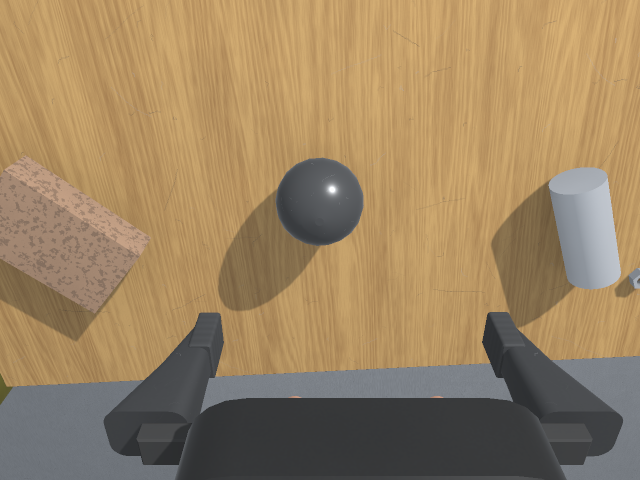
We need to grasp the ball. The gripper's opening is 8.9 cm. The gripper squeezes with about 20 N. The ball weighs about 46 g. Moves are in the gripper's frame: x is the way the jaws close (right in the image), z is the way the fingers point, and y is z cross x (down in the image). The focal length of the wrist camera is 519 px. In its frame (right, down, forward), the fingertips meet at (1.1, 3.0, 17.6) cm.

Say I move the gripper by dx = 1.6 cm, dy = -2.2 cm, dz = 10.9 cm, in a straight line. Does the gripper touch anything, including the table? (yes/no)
no

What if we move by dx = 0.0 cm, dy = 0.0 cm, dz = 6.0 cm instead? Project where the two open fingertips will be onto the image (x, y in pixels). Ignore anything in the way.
(245, 241) and (446, 241)

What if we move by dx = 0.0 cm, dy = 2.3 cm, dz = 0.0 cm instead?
(228, 378) and (474, 378)

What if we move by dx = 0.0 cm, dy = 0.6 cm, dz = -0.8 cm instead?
(219, 358) and (488, 358)

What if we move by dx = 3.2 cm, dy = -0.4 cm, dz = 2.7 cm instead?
(315, 274) and (549, 273)

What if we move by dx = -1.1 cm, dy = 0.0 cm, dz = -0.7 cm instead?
(185, 340) and (456, 340)

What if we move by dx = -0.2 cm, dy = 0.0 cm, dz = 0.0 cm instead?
(215, 328) and (477, 327)

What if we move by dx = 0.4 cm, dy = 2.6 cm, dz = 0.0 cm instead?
(240, 384) and (484, 384)
